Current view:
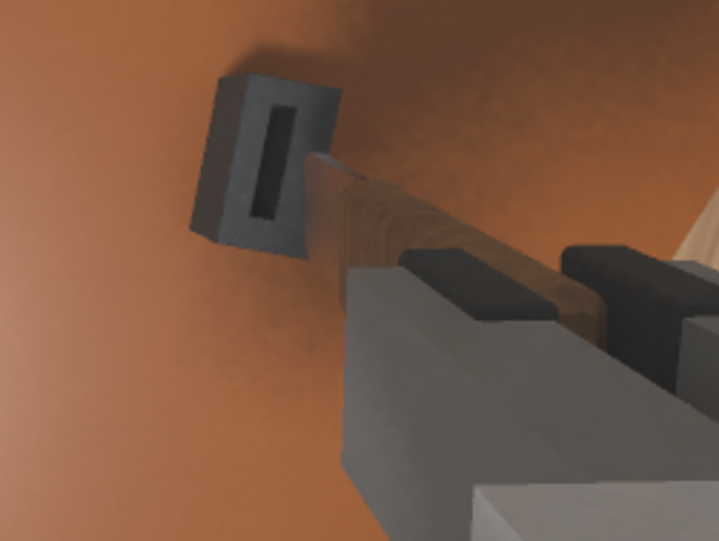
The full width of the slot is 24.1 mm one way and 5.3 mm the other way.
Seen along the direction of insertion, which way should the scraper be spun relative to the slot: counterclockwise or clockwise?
It should be spun clockwise.

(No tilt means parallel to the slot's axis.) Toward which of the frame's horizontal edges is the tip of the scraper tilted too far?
Toward the top edge

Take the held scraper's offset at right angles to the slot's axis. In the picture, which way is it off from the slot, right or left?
left

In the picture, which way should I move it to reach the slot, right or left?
right

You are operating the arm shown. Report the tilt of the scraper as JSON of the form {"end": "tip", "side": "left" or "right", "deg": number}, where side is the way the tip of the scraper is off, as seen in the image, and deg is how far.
{"end": "tip", "side": "right", "deg": 2}

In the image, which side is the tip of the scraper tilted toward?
Right

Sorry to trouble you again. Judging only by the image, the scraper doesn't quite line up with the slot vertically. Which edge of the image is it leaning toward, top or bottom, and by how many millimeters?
Bottom, 6.4 mm

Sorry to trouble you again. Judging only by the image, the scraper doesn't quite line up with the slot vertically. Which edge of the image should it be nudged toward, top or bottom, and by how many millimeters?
Top, 6.4 mm

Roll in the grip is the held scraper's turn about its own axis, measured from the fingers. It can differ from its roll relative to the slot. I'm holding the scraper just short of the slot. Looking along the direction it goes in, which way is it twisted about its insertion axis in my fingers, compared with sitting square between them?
Counterclockwise
